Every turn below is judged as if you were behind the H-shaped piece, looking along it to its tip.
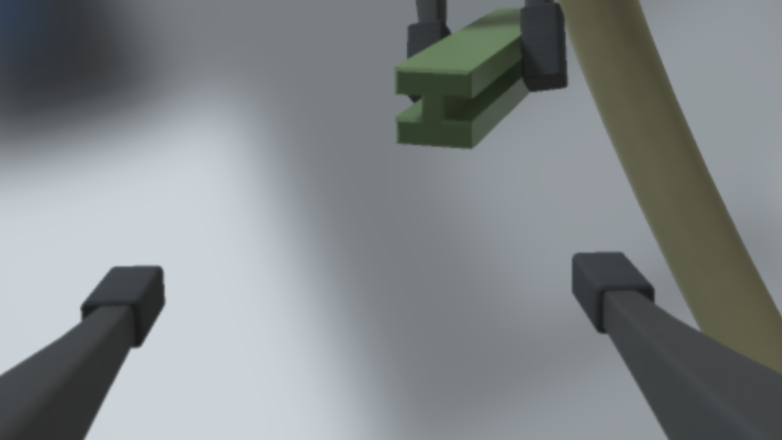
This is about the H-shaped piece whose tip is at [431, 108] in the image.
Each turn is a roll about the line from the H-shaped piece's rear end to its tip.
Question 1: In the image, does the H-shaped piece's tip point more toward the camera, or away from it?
Toward
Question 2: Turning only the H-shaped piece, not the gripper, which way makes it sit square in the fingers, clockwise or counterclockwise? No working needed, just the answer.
Clockwise
